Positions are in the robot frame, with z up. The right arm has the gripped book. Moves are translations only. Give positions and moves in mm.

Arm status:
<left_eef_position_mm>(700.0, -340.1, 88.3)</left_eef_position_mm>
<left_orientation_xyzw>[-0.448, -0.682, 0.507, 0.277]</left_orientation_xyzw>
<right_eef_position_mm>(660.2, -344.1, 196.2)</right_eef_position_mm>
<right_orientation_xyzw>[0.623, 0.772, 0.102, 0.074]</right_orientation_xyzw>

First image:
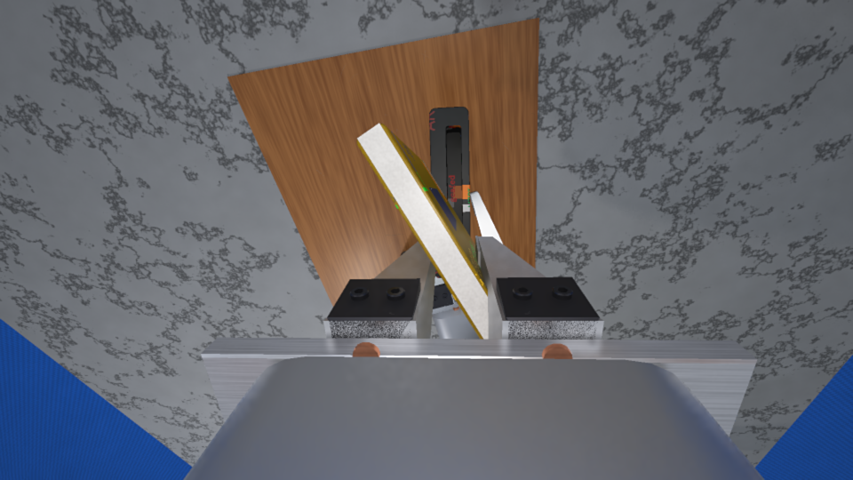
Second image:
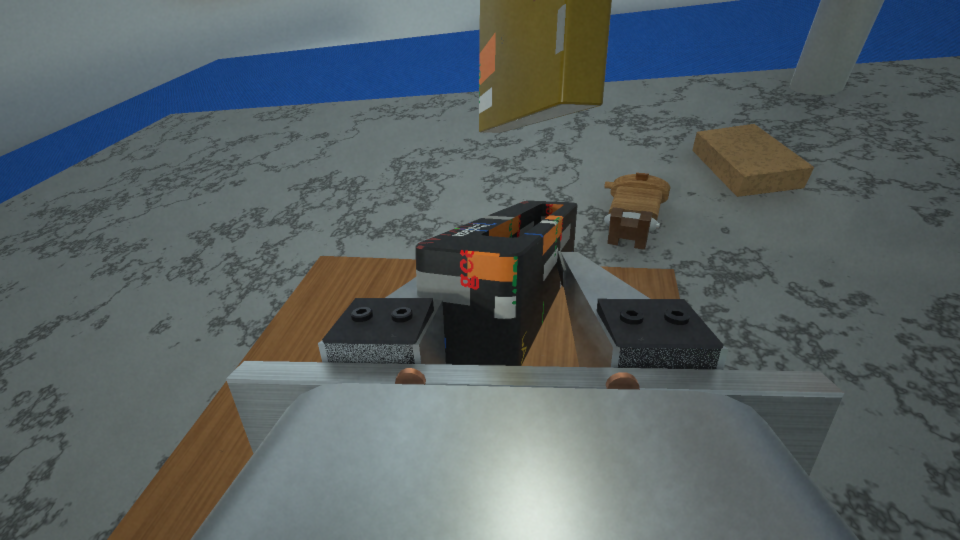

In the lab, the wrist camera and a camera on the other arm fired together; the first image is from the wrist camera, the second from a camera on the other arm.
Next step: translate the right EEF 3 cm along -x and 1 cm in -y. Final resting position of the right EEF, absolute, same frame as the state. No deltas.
(630.2, -354.1, 196.2)
